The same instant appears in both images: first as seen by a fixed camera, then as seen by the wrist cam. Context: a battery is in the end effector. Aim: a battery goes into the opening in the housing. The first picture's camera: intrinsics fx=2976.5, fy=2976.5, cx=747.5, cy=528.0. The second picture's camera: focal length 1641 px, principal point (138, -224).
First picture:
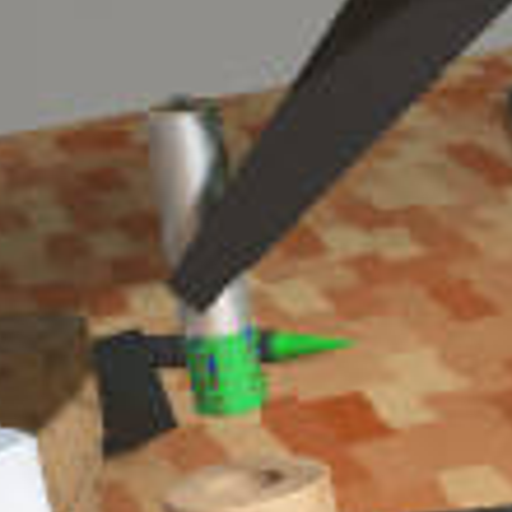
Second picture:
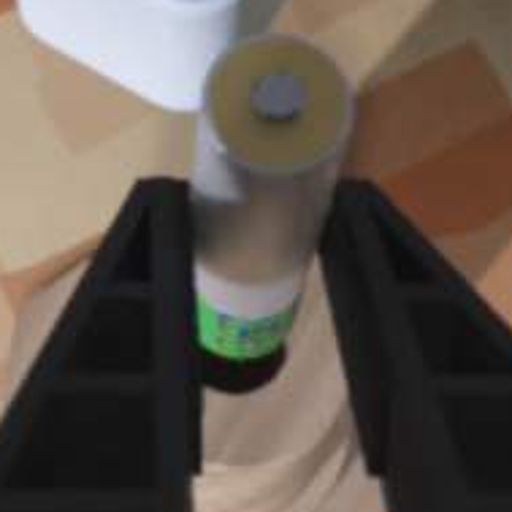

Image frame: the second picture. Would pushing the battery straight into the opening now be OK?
Yes. It's lined up and straight, so push it straight in.
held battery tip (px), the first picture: (232, 407)
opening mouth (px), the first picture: (245, 481)
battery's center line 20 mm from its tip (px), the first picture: (208, 273)
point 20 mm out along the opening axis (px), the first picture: (221, 349)
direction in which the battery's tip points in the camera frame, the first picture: [0.11, 0.94, 0.33]
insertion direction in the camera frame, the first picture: [0.11, 0.94, 0.33]
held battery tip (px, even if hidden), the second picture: (239, 299)
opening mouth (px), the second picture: (232, 335)
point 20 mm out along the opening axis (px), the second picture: (245, 267)
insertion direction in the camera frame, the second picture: [-0.01, 0.57, 0.82]
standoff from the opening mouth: 11 mm
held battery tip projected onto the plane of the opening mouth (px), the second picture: (232, 336)
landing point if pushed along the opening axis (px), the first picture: (245, 481)
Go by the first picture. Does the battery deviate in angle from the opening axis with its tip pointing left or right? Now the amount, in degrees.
0°
